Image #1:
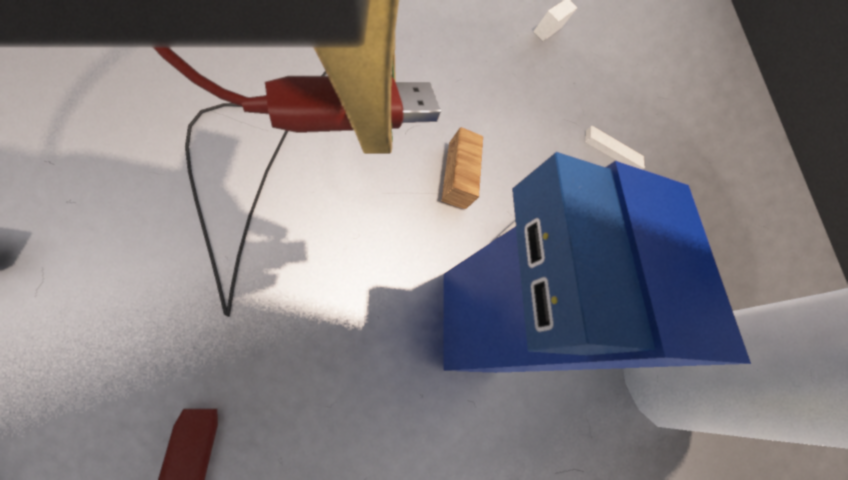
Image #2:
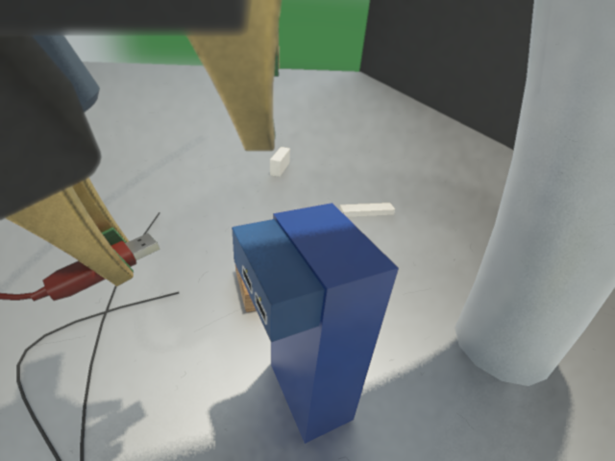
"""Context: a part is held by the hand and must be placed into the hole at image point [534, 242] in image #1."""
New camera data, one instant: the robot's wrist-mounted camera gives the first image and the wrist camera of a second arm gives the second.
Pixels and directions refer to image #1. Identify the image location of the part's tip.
[434, 102]
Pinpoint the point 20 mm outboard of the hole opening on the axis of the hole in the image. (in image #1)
[476, 231]
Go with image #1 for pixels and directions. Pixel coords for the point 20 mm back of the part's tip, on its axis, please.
[369, 103]
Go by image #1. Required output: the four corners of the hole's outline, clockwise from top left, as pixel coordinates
[526, 227], [537, 221], [542, 259], [531, 264]
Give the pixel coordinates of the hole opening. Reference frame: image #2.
[247, 279]
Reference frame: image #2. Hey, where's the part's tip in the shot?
[154, 240]
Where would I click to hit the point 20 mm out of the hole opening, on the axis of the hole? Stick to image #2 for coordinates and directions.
[203, 290]
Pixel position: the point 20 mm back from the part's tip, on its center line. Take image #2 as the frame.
[112, 260]
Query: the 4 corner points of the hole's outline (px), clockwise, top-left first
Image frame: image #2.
[243, 266], [251, 284], [251, 292], [243, 274]
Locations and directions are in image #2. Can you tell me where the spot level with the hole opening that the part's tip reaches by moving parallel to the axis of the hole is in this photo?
[225, 227]
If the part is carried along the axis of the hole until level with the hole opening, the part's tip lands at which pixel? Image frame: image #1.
[529, 133]
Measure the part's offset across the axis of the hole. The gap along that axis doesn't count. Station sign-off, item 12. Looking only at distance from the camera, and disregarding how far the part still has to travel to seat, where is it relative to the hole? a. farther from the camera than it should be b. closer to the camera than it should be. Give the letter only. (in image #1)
a
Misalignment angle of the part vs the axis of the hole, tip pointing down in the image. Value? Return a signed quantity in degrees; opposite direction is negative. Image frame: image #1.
-18
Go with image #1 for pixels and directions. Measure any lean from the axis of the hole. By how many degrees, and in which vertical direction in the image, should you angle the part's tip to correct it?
18° down
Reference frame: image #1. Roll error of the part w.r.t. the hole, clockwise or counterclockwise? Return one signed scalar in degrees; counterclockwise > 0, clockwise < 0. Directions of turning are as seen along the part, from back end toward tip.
3
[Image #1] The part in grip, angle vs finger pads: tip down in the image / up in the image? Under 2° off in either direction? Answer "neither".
up
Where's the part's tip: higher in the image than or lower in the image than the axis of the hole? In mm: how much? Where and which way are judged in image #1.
32.6 mm higher
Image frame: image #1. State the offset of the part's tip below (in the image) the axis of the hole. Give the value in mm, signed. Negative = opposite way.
-32.6
